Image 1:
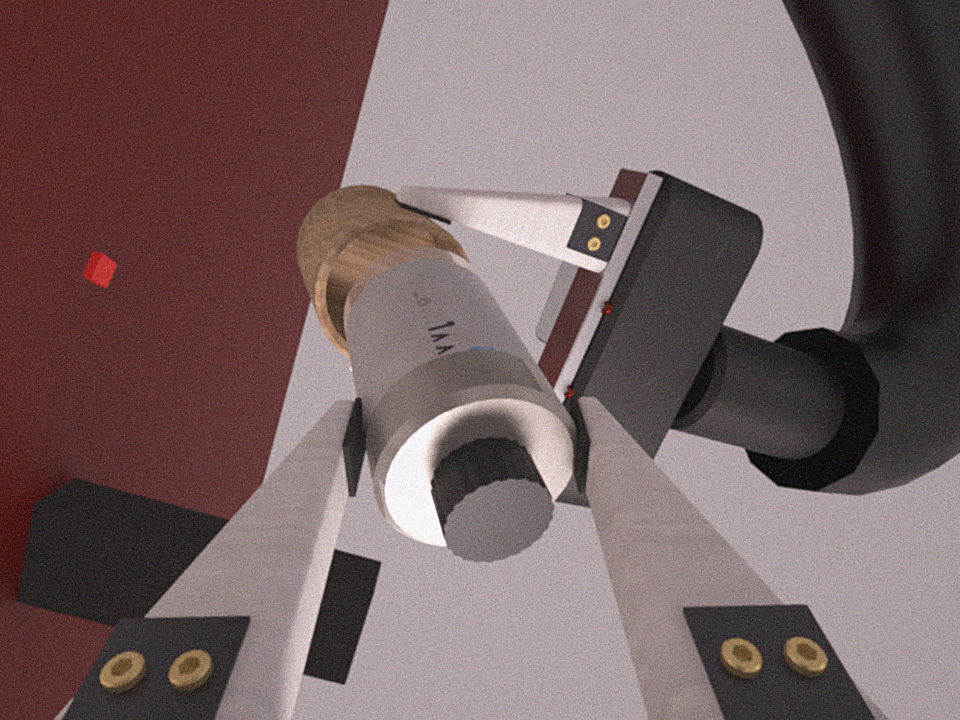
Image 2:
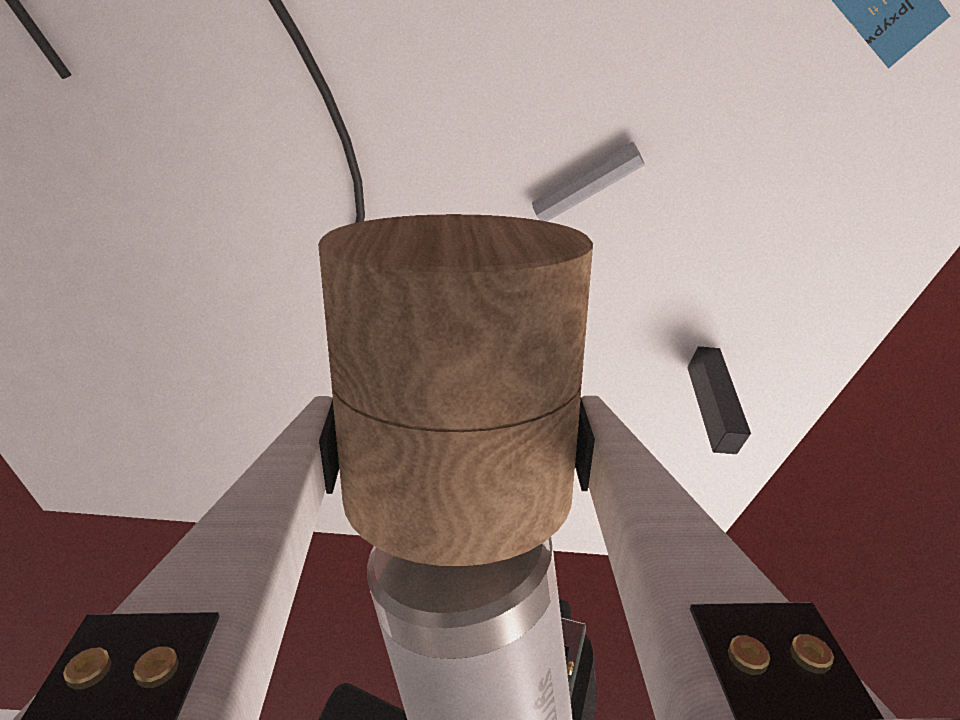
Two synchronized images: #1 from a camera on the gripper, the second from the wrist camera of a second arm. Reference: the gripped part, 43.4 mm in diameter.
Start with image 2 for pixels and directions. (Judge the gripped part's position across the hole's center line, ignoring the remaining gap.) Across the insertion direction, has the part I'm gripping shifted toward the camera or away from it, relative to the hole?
It has shifted toward the camera.

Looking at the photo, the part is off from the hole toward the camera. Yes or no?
Yes

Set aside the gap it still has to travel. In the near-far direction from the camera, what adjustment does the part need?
Move it farther from the camera.

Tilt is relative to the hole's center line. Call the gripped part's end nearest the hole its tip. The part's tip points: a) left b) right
a

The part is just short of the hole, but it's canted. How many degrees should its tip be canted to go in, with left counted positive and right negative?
-8.6°

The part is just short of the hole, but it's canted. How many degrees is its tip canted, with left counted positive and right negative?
+8.6°

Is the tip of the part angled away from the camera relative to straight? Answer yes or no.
no

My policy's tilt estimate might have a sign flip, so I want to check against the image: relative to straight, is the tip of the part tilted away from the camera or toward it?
The tip is tilted toward the camera.

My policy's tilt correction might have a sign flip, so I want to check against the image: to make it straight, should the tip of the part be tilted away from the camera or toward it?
The tip should be tilted away from the camera.
